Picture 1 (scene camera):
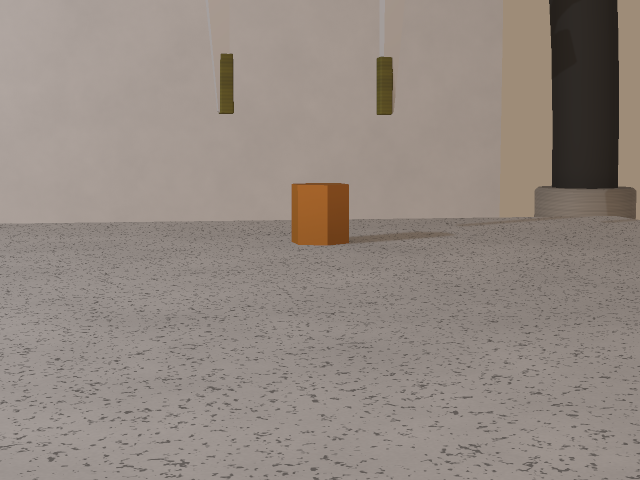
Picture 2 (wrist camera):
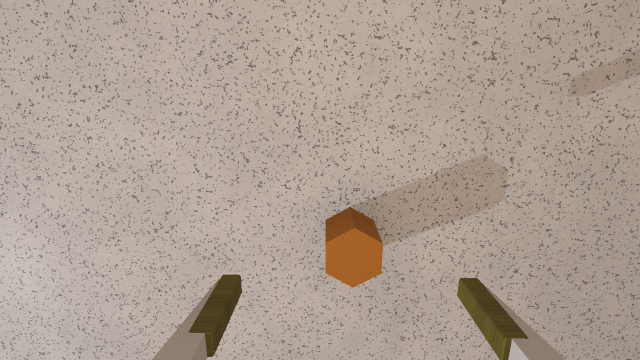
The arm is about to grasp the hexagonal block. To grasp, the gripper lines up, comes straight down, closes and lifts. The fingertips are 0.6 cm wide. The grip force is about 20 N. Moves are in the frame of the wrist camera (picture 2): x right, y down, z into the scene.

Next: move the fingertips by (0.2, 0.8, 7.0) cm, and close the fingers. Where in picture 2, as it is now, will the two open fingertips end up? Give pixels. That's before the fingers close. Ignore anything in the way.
(272, 261) and (413, 262)

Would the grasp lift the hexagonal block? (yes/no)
no
